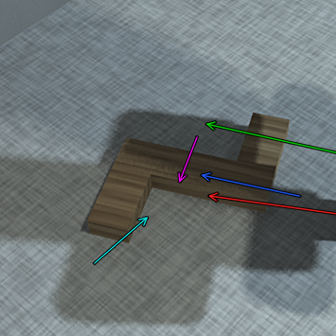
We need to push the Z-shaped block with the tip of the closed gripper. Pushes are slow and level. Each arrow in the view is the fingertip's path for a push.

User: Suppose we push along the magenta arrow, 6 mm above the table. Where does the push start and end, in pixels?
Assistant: From (197, 136) to (179, 181)

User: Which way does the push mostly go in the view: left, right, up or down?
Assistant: down

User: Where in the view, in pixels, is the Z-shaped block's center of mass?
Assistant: (194, 174)

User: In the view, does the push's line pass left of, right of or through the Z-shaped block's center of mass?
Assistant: Left of it

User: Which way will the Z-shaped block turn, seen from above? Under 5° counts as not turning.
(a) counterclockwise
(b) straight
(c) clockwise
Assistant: a
